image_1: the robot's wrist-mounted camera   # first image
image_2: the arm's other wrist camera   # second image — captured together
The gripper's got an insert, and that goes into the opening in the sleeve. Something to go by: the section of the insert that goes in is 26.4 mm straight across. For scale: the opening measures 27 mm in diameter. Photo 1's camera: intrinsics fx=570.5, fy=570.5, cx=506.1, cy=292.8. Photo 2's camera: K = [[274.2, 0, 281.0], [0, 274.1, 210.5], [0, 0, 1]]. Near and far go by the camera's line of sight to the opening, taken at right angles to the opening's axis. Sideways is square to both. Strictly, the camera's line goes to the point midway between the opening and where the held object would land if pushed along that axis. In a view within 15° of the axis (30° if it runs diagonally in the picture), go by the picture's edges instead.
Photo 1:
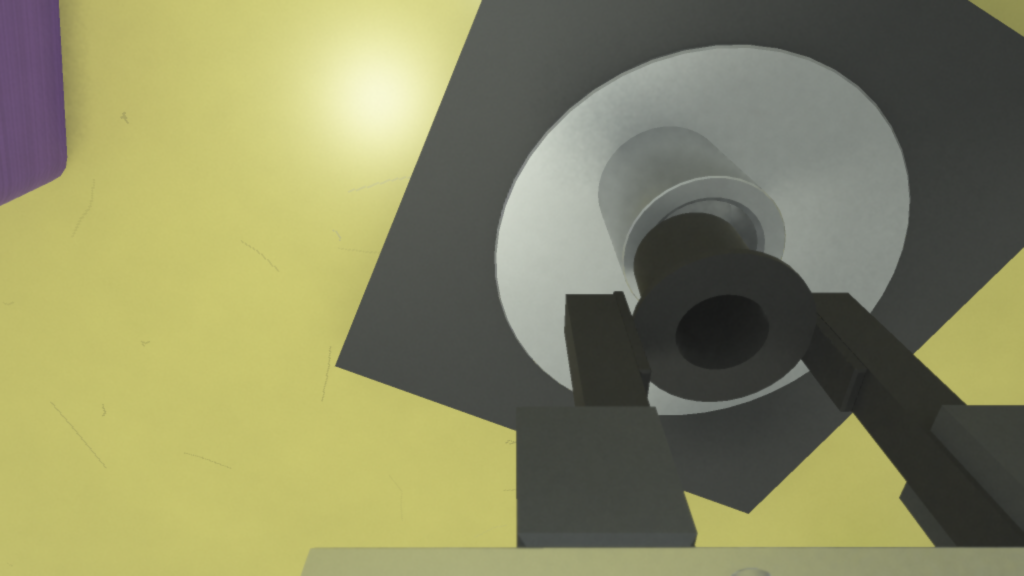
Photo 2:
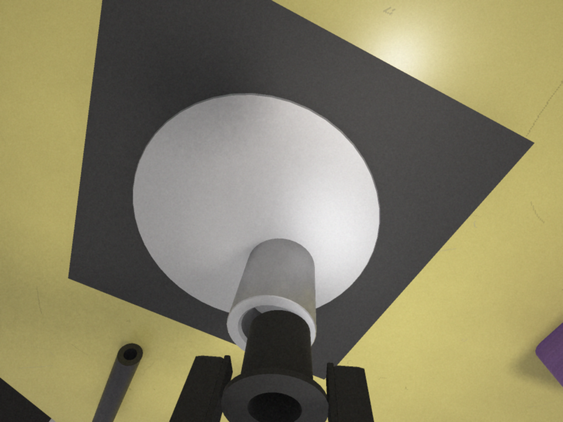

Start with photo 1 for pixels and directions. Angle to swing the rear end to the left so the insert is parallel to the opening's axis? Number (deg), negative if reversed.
-2.4

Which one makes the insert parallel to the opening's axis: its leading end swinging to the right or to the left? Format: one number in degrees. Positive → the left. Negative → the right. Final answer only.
+2.4

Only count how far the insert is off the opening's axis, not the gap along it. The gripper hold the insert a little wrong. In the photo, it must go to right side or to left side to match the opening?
Right side

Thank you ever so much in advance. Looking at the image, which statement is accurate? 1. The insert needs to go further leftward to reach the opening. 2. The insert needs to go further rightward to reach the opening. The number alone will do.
2
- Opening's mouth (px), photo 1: (703, 254)
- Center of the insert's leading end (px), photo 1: (688, 262)
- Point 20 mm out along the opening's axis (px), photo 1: (730, 295)
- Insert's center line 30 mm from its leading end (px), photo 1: (721, 332)
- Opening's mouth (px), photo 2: (270, 330)
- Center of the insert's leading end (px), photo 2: (279, 333)
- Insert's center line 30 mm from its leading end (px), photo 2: (274, 407)
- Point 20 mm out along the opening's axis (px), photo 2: (263, 374)
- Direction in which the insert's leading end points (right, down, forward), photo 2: [0.05, -0.42, 0.91]
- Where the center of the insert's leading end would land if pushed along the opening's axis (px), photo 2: (280, 329)
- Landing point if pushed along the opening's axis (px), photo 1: (685, 258)

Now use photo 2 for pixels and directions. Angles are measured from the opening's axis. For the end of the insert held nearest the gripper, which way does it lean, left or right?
right

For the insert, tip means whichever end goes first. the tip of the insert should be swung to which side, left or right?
right
